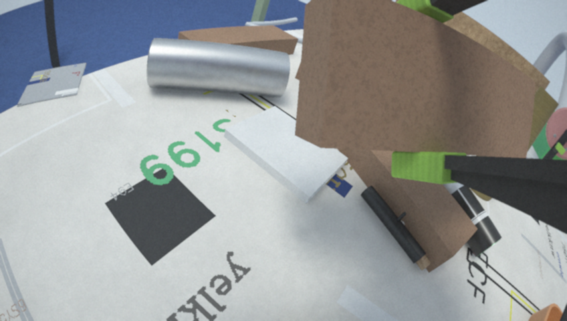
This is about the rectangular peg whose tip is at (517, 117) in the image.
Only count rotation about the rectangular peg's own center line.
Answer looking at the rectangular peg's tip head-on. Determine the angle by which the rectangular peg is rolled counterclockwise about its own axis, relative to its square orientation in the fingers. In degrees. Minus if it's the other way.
12
